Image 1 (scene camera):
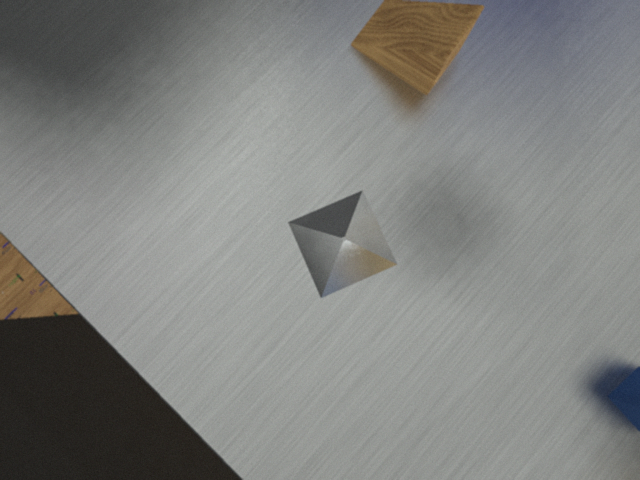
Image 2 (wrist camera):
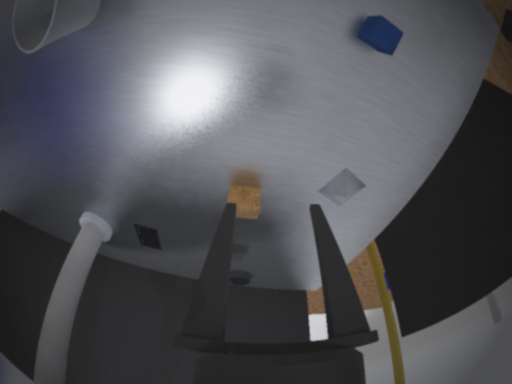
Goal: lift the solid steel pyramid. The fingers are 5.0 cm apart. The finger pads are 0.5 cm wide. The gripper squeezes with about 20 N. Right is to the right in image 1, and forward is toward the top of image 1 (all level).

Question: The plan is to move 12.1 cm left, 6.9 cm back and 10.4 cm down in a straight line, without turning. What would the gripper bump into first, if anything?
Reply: Nothing
